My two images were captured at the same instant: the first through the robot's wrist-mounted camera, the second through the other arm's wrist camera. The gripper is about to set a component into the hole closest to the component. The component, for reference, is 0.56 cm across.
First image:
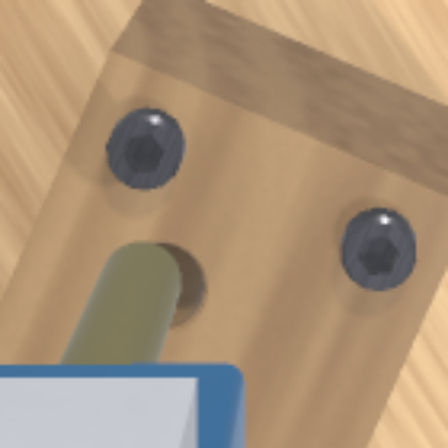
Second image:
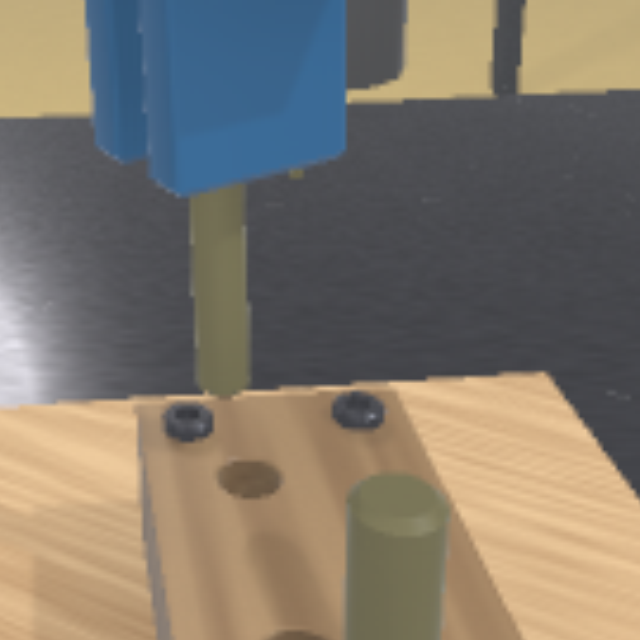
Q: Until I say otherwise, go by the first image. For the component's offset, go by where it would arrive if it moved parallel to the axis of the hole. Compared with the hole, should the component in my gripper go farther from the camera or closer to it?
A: It should go farther from the camera.
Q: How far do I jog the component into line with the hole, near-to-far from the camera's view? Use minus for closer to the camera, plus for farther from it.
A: +5.0 mm
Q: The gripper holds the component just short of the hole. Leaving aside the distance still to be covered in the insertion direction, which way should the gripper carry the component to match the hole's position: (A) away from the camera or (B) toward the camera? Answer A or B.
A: A
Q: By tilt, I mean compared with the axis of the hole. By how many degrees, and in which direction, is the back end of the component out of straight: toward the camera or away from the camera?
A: 2°, toward the camera
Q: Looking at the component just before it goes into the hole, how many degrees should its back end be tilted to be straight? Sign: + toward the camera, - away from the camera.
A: -2°
